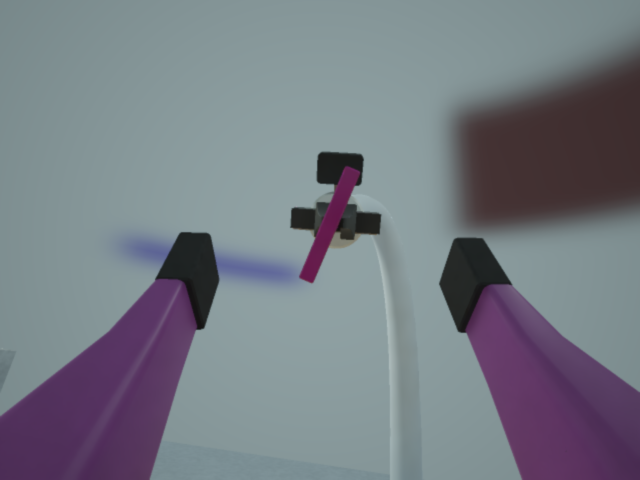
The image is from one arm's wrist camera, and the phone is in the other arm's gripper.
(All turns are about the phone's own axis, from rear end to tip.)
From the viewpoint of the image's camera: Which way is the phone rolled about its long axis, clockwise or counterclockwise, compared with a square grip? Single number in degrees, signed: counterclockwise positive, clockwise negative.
-19

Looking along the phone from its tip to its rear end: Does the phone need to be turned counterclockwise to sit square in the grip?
yes

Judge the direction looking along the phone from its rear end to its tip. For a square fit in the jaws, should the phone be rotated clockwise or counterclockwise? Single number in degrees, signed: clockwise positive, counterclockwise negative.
19
